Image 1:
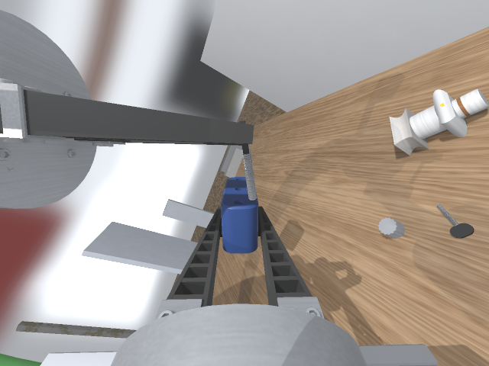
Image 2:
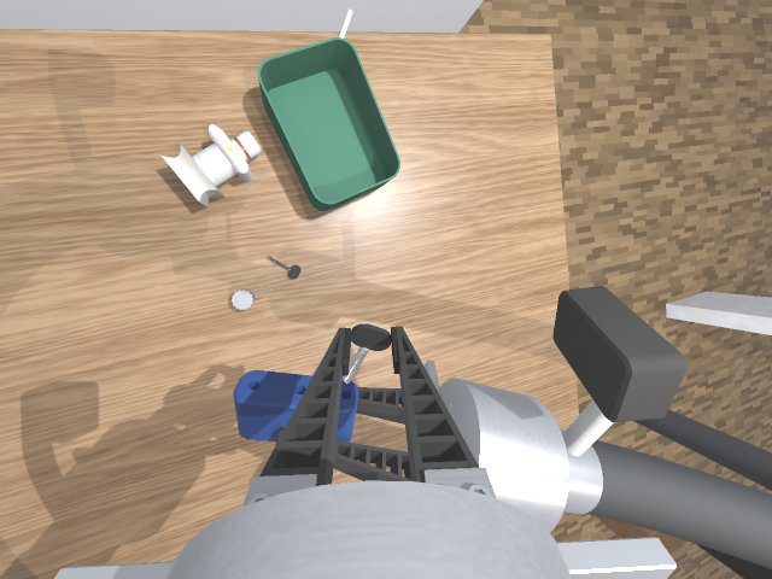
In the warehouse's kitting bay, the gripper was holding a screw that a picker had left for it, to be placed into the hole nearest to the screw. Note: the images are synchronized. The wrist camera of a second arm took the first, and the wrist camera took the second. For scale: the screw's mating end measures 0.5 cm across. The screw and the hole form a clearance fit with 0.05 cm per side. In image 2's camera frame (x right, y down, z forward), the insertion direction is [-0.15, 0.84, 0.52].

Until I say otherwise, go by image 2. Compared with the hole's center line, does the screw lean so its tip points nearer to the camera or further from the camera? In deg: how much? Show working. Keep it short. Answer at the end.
Tip at (346, 379)
30 mm back along its center line: (365, 347)
If it were straight, that would be at (351, 338)
The difference has a component of 5.2 px nearer to the camera
At about 1.32 px/mm, that's 5.2 / 1.32 = 3.9 mm
Its back end leans asin(3.9 / 30) = 7° that way, so its tip points further from the camera
So: further, 7°
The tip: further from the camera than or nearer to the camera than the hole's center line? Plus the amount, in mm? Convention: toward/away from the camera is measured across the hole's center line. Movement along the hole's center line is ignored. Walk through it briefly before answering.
Image 2: tip at (346, 379), hole at (345, 394)
Image 1: tip at (252, 198), hole at (238, 202)
Let g be the gap along the axis, d the offset away from image 2's camera, and s the offset to the right in image 2
s ≈ -0.7 mm
In image 2 it looks 8.1 mm out along the axis: 0.64 g + 0.77 d = 8.1
In image 1 it looks 2.5 mm out along the axis: 0.92 g - 0.01 d - 0.39 s = 2.5
Solving: g = 2.5 mm, d = 8.4 mm
So: further, 8.4 mm
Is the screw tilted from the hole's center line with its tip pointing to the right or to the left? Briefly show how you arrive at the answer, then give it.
Tip at (346, 379)
30 mm back along its center line: (365, 347)
If it were straight, that would be at (351, 338)
The difference has a component of 14.4 px to the right
At about 1.97 px/mm, that's 14.4 / 1.97 = 7.3 mm
Its back end leans asin(7.3 / 30) = 14° that way, so its tip points to the left
So: left
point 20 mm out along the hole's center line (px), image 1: (238, 170)
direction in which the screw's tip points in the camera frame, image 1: [0.13, 0.84, 0.52]
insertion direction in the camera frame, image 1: [0.01, 0.95, 0.30]
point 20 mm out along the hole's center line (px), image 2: (349, 368)
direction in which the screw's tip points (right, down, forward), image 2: [-0.39, 0.71, 0.59]
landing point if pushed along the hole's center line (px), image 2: (346, 382)
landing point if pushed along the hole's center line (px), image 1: (252, 201)
